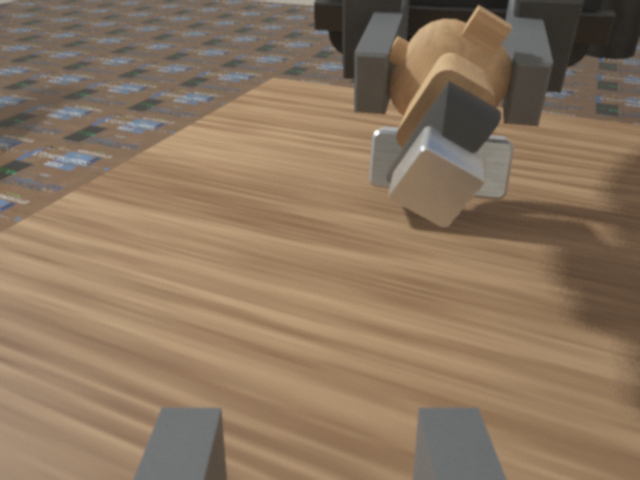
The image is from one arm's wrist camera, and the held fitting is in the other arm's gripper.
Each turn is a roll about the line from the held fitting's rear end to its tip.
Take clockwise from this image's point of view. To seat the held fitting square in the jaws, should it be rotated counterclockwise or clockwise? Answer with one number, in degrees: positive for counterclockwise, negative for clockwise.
27

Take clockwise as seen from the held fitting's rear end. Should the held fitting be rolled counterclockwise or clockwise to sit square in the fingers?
clockwise

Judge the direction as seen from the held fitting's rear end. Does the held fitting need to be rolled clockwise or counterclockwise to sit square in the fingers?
clockwise

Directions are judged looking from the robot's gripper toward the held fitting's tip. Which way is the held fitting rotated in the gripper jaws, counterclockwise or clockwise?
counterclockwise
